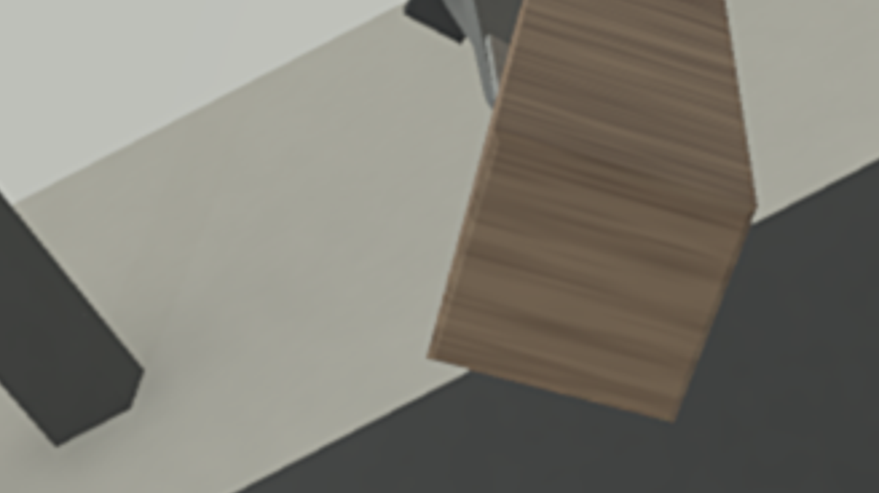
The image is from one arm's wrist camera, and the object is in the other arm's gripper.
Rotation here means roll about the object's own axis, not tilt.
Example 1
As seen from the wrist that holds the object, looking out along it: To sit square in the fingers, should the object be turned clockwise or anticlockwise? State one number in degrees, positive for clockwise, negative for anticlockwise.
-16.2
